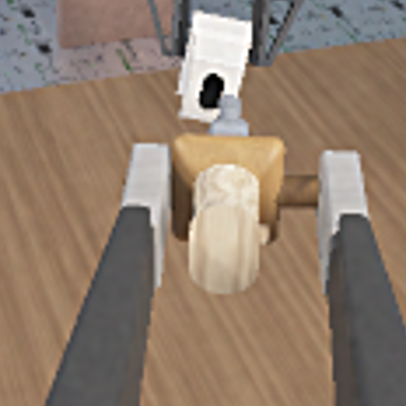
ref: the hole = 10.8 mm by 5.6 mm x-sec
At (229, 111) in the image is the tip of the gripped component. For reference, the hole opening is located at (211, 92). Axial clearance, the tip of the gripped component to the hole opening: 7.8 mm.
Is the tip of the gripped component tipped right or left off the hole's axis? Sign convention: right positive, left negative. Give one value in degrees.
0

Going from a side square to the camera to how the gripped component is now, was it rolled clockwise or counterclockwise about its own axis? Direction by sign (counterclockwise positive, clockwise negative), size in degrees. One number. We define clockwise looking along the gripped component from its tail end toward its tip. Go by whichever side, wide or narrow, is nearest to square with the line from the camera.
0

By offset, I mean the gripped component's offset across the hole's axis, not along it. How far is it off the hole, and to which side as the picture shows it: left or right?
4.6 mm to the right

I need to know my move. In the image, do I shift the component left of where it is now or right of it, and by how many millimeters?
Left of it, 4.6 mm

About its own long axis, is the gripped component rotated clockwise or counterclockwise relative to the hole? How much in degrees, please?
10 deg counterclockwise

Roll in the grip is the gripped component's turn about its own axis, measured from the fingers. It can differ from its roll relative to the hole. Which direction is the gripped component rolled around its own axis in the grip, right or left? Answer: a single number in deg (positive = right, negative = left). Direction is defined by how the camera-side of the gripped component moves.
0

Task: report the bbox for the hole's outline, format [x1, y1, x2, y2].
[198, 73, 225, 110]

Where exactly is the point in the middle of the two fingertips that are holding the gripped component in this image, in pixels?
(244, 179)

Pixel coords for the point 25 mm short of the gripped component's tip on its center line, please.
(227, 170)

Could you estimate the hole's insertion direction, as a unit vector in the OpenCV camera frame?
[0.04, -0.51, 0.86]

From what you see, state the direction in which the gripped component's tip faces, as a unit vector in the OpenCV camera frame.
[0.04, -0.51, 0.86]

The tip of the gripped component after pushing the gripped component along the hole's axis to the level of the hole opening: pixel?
(230, 95)

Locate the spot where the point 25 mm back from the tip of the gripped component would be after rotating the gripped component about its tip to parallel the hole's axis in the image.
(226, 170)
